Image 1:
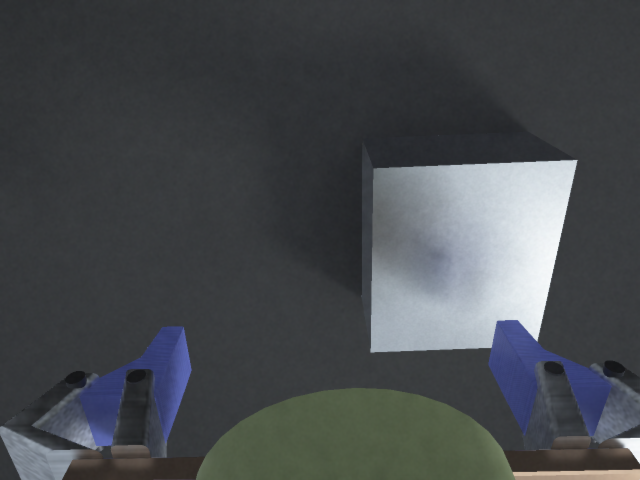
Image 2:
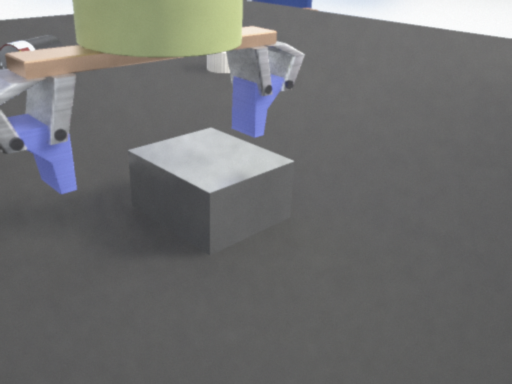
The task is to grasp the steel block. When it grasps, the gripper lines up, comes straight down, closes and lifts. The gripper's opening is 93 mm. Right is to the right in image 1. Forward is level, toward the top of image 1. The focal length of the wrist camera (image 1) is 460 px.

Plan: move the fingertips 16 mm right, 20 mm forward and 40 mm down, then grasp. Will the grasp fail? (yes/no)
yes

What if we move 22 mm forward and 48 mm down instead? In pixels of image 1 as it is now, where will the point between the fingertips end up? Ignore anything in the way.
[334, 215]

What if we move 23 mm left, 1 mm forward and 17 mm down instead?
[269, 312]

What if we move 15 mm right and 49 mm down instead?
[371, 265]

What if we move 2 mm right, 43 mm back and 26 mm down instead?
[339, 388]
